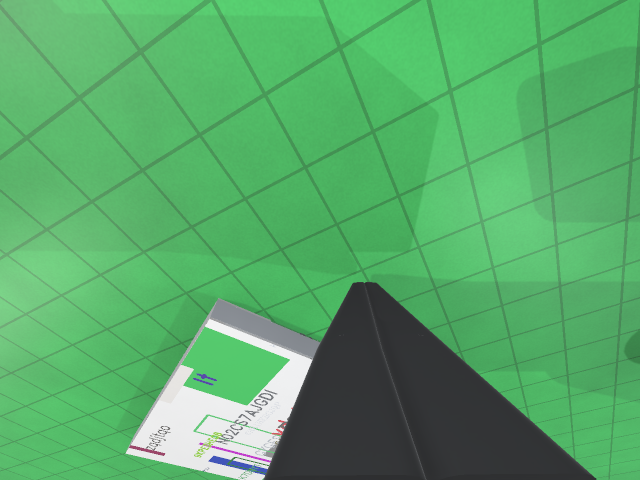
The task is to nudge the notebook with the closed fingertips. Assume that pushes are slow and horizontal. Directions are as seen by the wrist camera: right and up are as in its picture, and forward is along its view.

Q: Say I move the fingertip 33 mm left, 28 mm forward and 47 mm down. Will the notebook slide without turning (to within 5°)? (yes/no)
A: yes

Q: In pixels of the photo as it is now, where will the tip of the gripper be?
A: (285, 375)

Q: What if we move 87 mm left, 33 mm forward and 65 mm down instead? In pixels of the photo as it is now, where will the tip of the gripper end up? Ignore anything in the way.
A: (177, 406)

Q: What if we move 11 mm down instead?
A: (363, 316)
